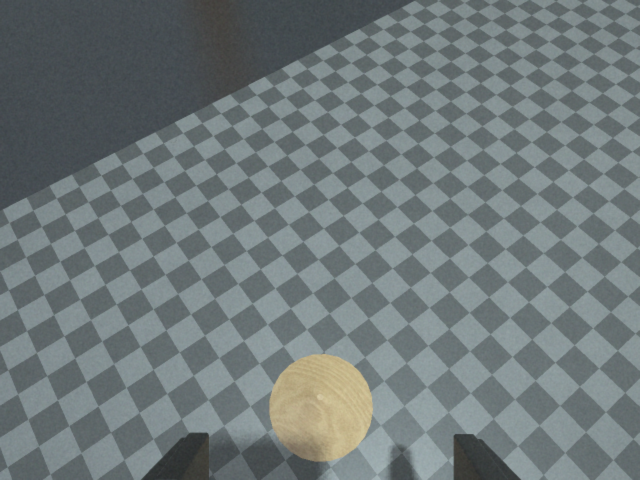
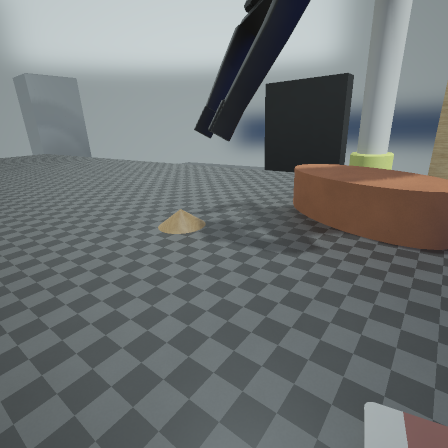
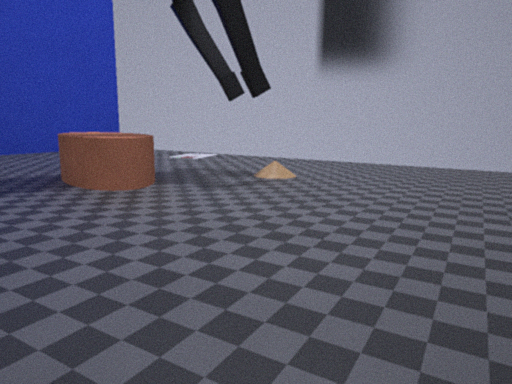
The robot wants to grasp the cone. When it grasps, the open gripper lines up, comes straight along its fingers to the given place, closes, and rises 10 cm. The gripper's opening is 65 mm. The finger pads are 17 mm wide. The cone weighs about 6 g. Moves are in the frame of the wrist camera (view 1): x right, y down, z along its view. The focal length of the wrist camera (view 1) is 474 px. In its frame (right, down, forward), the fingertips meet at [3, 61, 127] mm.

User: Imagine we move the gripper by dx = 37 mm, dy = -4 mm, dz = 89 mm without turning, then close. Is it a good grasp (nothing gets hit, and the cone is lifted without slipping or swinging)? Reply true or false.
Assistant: false
